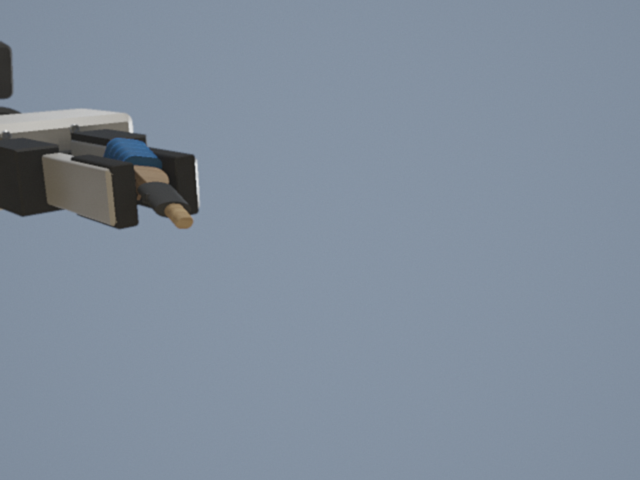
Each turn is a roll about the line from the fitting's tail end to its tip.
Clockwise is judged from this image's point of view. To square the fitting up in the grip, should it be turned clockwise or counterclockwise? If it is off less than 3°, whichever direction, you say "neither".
counterclockwise
